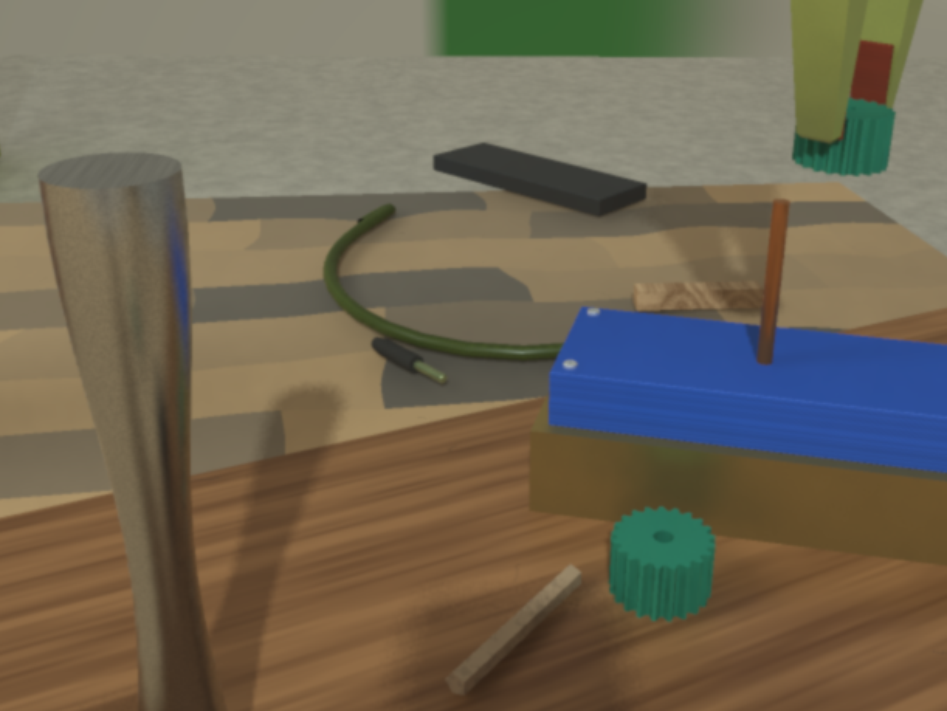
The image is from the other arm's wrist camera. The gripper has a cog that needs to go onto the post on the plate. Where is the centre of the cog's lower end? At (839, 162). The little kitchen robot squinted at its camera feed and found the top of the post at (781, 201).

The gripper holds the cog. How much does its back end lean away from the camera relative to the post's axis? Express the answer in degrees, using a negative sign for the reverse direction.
-1
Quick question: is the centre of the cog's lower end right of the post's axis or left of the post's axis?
Right
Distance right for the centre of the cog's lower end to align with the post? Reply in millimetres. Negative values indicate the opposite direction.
-16.6
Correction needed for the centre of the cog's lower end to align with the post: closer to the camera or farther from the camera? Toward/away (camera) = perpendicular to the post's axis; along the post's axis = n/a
Closer
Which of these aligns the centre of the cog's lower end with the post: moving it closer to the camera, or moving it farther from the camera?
Closer
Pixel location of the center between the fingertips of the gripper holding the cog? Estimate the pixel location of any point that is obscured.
(845, 127)
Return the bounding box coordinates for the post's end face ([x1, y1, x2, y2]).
[773, 198, 790, 203]
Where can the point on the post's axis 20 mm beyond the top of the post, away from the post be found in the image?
(788, 139)
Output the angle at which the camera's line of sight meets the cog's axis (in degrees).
74°
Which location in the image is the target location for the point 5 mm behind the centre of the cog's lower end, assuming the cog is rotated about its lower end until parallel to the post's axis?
(841, 147)
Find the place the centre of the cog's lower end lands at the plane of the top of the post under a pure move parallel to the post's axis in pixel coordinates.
(836, 188)
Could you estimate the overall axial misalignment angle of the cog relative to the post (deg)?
1°
